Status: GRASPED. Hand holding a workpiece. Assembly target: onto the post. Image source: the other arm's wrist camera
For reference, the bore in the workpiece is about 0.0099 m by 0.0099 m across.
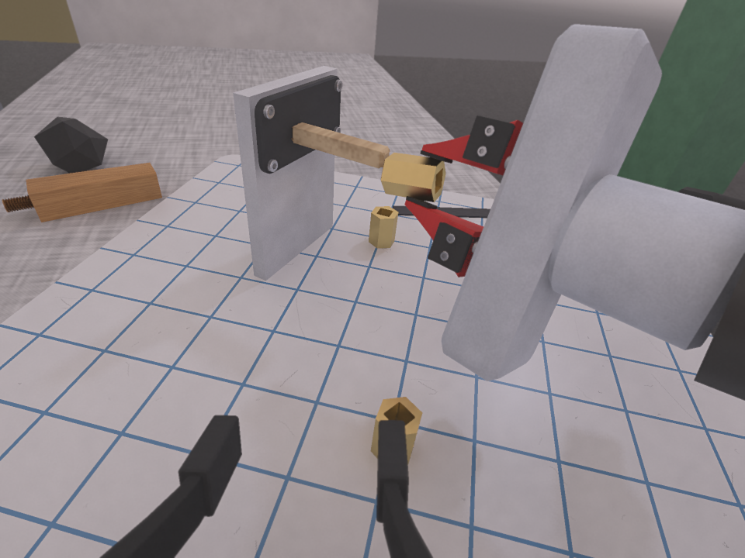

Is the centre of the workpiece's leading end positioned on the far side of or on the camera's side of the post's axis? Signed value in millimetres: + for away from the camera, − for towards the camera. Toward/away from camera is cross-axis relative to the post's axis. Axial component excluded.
-12.2
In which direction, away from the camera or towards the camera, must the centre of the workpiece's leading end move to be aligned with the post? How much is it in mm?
12.2 mm away
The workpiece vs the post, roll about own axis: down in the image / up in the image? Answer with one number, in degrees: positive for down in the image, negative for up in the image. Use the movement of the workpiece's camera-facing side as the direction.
-0.2
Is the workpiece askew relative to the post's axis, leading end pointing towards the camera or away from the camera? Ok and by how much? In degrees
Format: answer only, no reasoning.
2.3° away
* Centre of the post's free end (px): [386, 158]
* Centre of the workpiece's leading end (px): [389, 173]
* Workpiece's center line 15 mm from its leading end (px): [417, 177]
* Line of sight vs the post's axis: 68.0°
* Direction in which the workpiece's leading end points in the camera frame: [-0.89, -0.24, 0.38]
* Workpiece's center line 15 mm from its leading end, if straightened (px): [416, 181]
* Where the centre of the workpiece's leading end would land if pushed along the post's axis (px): [374, 168]
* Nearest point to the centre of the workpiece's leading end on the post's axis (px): [401, 162]
